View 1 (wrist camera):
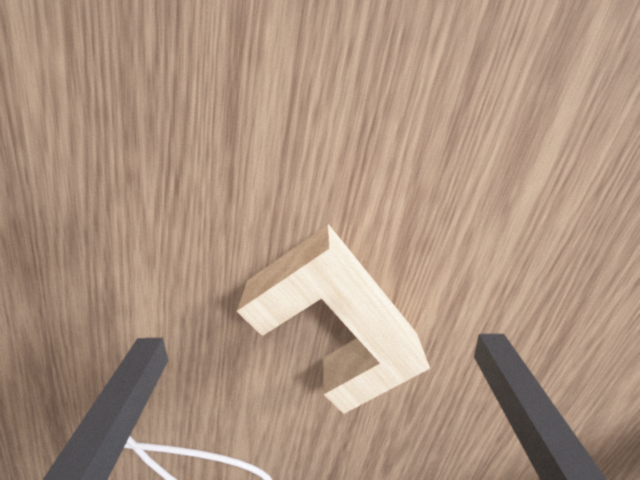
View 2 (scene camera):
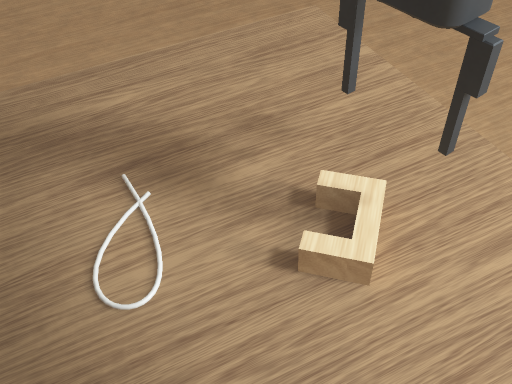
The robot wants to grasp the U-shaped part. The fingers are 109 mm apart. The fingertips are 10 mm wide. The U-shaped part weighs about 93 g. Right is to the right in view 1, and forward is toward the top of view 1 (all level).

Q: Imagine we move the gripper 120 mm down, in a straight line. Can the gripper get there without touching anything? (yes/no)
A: no

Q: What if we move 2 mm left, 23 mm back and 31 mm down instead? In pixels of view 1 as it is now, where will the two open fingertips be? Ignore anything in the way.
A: (195, 341) and (435, 338)

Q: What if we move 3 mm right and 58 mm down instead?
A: (217, 267) and (436, 264)

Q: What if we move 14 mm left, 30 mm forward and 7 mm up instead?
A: (92, 288) and (457, 284)

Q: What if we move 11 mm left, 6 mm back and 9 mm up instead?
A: (125, 383) and (451, 379)

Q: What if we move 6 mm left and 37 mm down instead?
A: (183, 291) and (429, 288)

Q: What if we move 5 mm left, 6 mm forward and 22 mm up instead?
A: (114, 387) and (491, 382)

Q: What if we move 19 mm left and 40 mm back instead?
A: (136, 427) and (409, 424)

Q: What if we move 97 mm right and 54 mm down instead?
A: (407, 271) and (630, 268)
